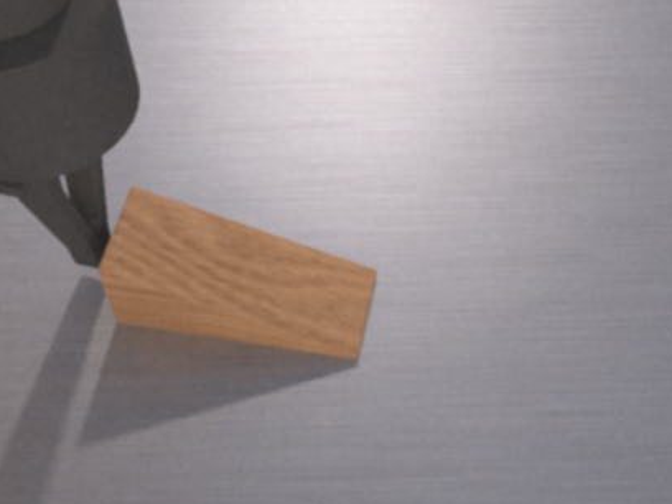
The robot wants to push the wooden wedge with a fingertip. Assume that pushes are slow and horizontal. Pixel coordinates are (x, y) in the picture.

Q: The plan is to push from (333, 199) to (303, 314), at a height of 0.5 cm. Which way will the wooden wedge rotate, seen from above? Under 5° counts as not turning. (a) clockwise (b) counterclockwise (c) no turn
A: a
